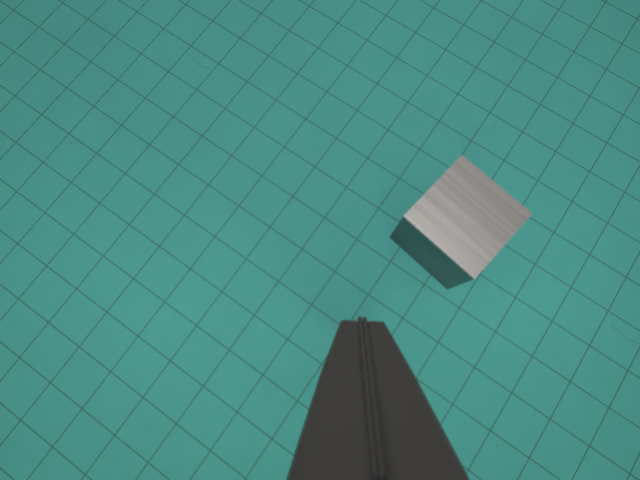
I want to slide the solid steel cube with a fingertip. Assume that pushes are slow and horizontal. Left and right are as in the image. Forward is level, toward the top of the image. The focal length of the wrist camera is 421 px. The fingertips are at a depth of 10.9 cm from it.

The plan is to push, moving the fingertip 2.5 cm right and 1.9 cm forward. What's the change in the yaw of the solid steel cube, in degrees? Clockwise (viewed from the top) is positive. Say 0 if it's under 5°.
-26

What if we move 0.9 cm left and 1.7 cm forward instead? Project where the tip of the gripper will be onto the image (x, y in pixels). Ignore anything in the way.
(327, 276)
